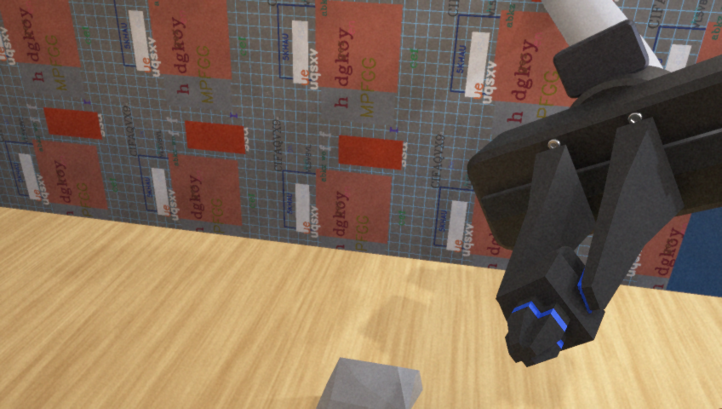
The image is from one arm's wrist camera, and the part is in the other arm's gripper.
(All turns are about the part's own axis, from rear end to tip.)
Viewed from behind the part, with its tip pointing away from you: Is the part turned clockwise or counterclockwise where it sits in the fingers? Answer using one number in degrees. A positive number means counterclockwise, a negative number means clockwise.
-16
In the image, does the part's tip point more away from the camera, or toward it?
toward
